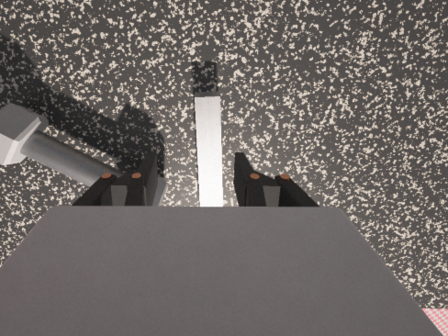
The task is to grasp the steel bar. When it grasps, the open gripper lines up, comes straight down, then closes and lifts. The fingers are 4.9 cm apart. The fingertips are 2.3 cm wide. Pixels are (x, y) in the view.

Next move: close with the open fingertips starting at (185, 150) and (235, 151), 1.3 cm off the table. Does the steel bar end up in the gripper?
Yes
